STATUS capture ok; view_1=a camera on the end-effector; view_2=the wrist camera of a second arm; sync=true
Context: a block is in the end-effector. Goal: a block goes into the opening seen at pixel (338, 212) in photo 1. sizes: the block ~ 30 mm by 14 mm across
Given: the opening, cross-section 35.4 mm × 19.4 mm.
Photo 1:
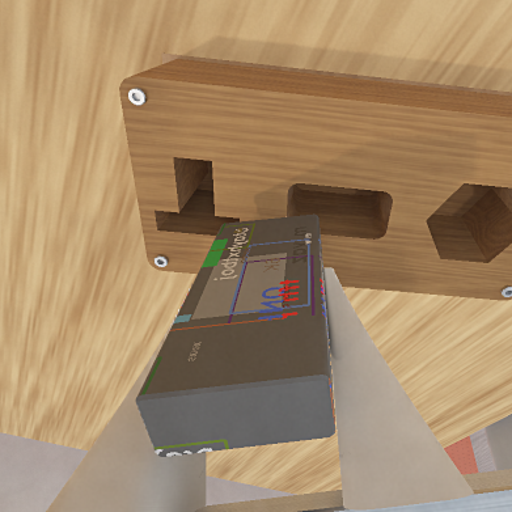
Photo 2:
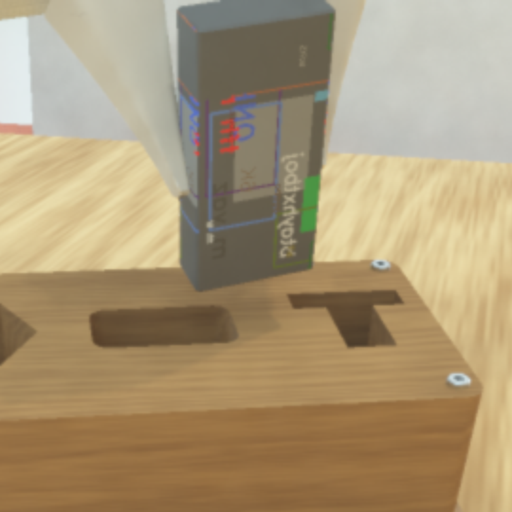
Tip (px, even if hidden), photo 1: (272, 238)
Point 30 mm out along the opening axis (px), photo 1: (339, 269)
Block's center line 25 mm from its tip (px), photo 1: (264, 285)
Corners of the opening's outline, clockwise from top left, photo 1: (288, 182), (394, 192), (384, 240), (285, 231)
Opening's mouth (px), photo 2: (162, 326)
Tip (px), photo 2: (245, 266)
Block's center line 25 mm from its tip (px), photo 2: (249, 172)
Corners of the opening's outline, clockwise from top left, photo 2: (87, 310), (227, 305), (241, 342), (93, 348)
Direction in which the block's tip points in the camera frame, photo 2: [0.03, 0.73, 0.68]
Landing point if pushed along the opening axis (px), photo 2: (242, 315)
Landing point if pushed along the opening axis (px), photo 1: (278, 216)
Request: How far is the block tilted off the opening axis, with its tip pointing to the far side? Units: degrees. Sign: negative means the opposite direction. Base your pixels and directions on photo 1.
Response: 7
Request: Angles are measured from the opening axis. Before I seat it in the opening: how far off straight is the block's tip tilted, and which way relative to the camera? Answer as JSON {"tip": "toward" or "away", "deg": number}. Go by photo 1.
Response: {"tip": "away", "deg": 7}
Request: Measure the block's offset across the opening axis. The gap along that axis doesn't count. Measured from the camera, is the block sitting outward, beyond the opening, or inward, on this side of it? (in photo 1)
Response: Outward
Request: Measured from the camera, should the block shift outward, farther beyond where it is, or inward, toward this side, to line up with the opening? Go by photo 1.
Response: Inward
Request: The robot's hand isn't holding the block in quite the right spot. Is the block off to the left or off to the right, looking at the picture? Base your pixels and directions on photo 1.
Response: It's off to the left.
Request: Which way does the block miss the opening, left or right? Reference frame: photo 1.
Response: left
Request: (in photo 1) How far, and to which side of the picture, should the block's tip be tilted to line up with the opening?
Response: 3° to the right
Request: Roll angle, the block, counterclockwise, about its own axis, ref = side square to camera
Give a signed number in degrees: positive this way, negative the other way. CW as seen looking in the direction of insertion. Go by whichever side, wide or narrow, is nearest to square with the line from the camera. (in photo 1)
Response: 17
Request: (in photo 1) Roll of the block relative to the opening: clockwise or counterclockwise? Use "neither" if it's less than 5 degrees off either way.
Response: Counterclockwise
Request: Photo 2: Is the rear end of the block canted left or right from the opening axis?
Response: Left
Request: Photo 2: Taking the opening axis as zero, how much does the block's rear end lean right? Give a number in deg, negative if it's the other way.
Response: -2
